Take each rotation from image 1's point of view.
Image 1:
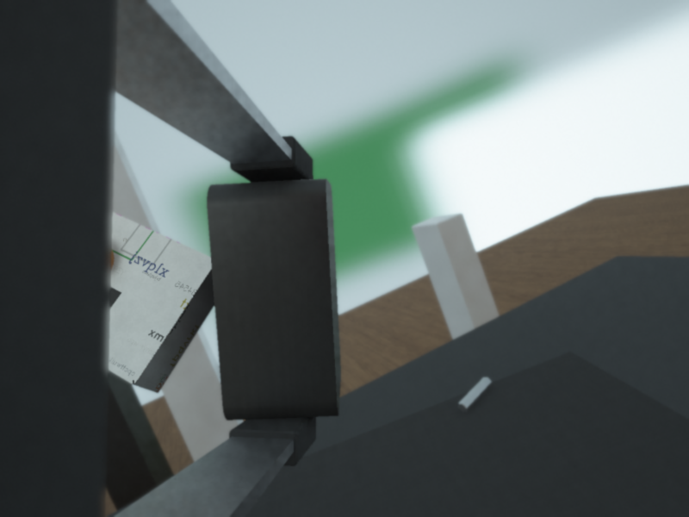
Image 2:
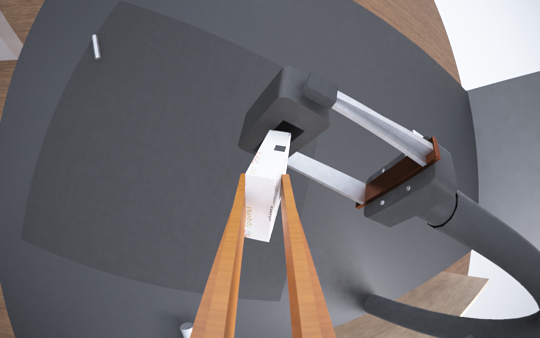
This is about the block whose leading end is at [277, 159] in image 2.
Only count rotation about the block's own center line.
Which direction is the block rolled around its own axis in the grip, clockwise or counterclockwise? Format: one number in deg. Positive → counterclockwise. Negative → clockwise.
+3
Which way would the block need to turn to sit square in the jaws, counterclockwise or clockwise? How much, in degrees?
clockwise, 3°
